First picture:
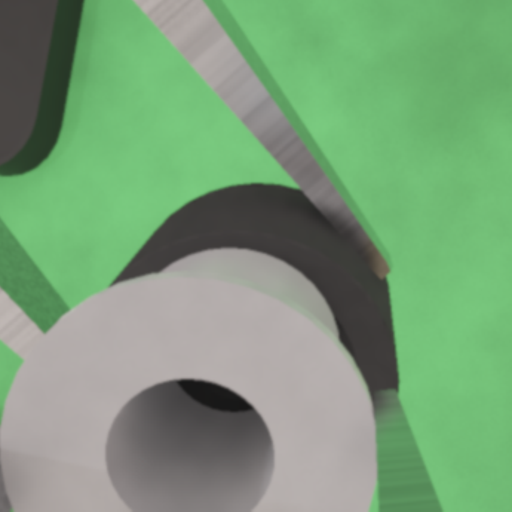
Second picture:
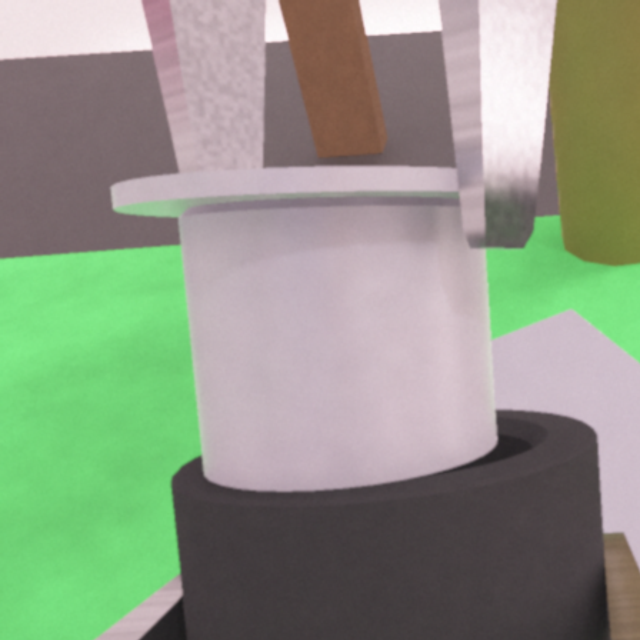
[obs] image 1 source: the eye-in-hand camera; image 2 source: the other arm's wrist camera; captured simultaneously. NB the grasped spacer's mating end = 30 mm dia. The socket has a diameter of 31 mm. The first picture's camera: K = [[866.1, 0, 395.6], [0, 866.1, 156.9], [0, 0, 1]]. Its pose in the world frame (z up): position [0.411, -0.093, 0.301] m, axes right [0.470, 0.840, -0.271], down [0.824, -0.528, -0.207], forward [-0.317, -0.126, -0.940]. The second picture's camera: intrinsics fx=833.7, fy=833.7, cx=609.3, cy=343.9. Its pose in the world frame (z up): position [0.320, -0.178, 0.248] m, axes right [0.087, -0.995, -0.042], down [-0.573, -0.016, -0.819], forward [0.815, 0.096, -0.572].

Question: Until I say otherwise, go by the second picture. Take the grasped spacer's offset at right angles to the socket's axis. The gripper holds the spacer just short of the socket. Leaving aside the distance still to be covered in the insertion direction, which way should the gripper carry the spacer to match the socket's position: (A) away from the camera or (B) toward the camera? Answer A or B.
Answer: A

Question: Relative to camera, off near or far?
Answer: Near

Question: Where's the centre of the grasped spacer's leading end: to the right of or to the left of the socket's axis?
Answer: Left

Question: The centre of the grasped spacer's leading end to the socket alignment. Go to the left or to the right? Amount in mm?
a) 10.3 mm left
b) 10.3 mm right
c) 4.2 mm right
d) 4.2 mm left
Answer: c

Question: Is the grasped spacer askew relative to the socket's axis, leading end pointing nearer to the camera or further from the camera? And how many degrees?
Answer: Further, 1.3°
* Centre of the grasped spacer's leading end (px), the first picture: (232, 352)
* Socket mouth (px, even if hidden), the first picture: (238, 387)
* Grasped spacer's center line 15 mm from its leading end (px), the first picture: (212, 401)
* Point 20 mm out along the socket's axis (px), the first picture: (215, 463)
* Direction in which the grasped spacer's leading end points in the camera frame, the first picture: [-0.02, -0.18, 0.98]
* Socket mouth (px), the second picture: (396, 444)
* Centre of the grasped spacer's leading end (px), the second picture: (357, 450)
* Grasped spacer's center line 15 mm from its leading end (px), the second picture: (346, 312)
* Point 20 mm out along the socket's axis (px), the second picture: (382, 268)
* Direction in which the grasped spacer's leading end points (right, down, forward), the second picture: [0.04, 0.99, 0.11]
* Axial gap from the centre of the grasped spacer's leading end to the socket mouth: 0.5 mm
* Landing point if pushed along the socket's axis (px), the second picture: (357, 455)
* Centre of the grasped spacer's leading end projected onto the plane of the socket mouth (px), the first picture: (232, 350)
